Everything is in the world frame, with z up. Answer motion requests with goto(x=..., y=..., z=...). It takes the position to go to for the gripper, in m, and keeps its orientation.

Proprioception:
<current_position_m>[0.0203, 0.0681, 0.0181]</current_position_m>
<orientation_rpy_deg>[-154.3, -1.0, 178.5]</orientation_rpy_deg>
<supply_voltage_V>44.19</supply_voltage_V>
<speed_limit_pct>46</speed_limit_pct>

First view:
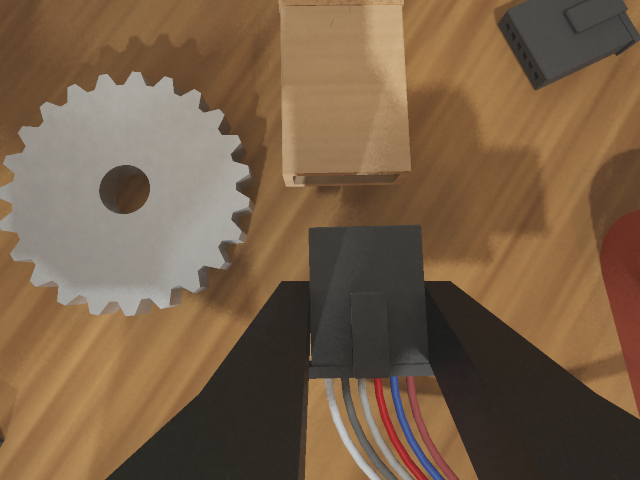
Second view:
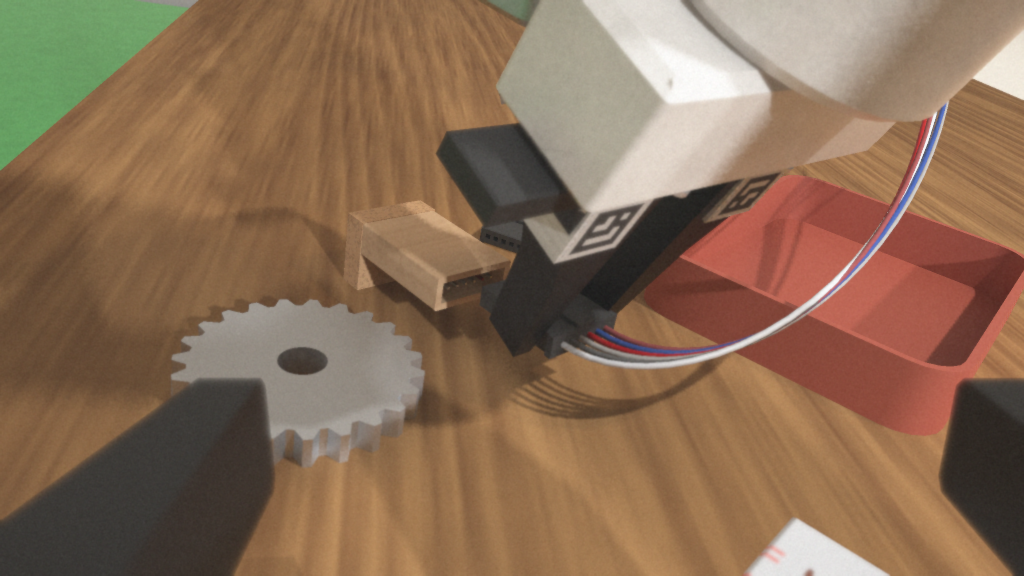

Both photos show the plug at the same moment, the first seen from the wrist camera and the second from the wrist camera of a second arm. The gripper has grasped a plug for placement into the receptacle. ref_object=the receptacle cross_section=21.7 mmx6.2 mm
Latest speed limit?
46%
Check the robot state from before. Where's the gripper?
[0.0203, 0.0681, 0.0181]
